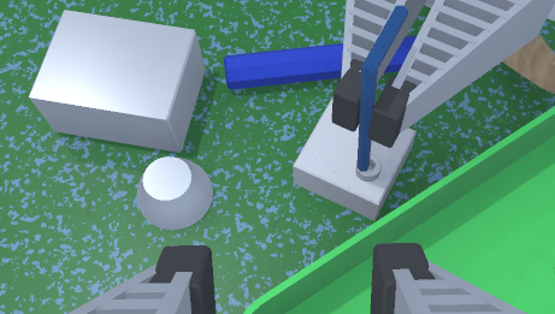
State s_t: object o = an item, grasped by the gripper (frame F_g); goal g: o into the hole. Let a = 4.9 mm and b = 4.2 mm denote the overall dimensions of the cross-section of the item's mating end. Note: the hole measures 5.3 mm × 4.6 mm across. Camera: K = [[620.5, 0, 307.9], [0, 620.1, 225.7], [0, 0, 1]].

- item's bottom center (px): (363, 167)
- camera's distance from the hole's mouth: 24.8 cm
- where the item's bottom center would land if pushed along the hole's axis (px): (362, 167)
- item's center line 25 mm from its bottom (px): (365, 135)
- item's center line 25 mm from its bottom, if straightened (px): (368, 135)
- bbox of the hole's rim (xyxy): [362, 159, 375, 169]
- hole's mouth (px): (369, 164)
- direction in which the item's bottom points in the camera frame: [0.05, 0.37, 0.93]

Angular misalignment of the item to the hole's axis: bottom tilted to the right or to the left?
right

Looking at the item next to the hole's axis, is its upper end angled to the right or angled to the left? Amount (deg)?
3° left

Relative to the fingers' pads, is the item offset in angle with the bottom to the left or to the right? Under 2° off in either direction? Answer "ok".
right
